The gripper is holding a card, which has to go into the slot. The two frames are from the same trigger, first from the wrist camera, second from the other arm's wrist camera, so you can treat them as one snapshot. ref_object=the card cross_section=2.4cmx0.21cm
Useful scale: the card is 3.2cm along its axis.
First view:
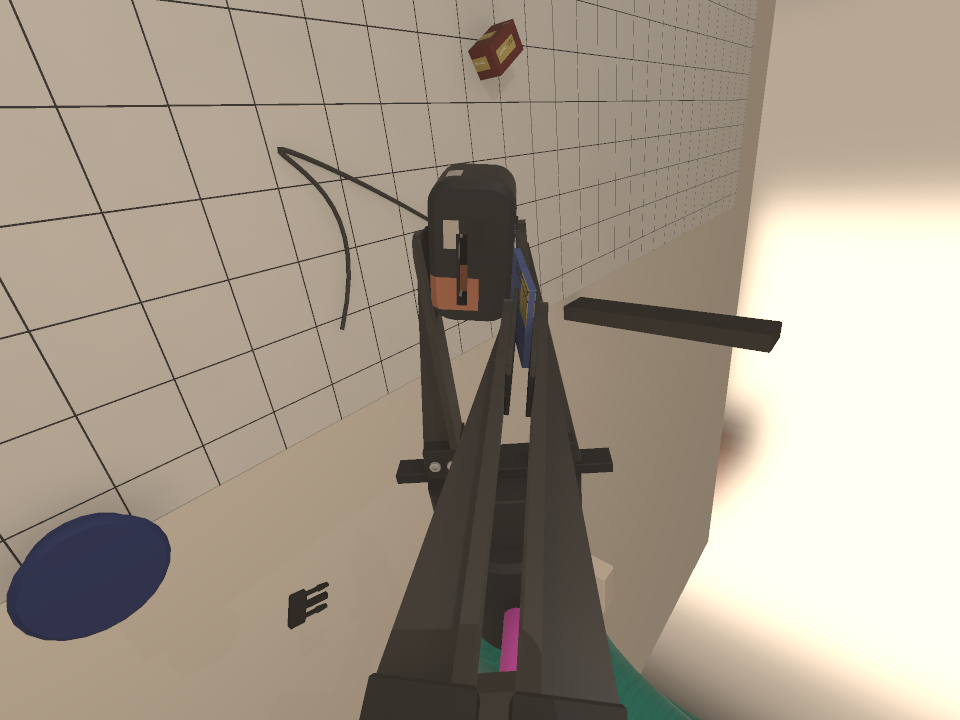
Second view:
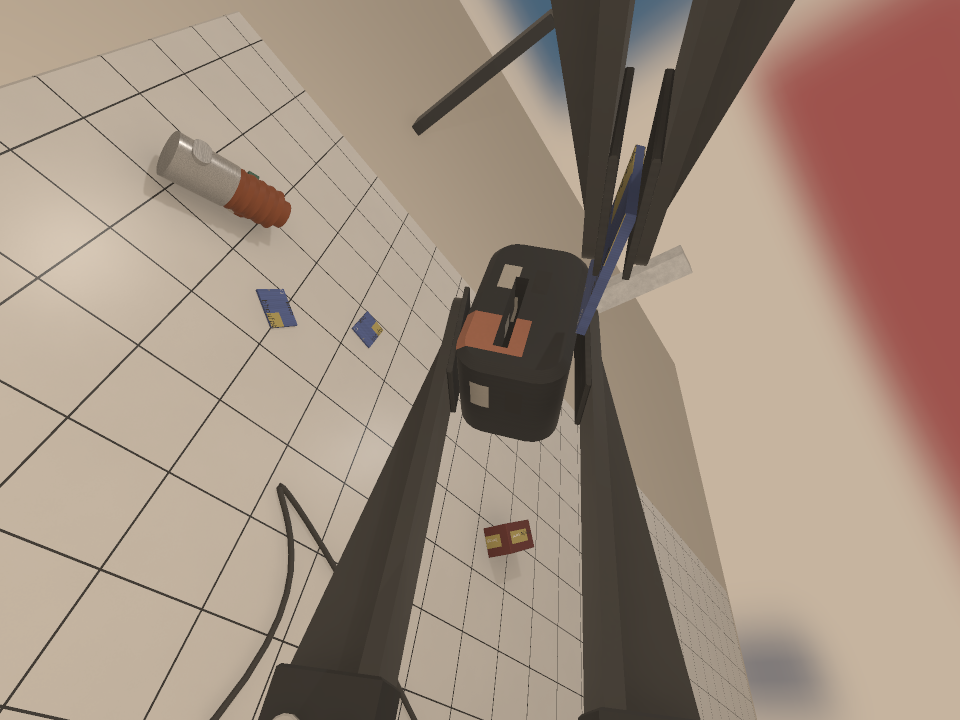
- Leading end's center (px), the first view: [514, 283]
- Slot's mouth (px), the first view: [461, 271]
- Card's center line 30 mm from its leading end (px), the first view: [527, 327]
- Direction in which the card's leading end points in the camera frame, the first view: [-0.08, -0.55, 0.83]
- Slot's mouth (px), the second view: [512, 310]
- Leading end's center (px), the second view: [586, 298]
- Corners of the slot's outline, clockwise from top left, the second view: [516, 276], [529, 279], [507, 348], [492, 345]
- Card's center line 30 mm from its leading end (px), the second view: [632, 186]
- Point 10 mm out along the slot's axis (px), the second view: [513, 280]
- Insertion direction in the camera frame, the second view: [0.00, 0.61, 0.79]
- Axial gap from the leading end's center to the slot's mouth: 8.7 mm
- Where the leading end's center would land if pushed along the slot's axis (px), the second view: [581, 323]
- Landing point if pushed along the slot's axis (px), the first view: [514, 273]
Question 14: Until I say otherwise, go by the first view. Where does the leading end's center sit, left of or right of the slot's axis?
Right
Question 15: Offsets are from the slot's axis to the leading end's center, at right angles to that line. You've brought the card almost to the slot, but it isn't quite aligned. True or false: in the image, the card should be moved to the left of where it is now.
True
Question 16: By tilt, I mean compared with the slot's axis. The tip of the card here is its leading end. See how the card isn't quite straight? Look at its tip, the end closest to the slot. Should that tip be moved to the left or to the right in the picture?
Right
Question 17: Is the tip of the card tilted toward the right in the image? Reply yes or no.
no
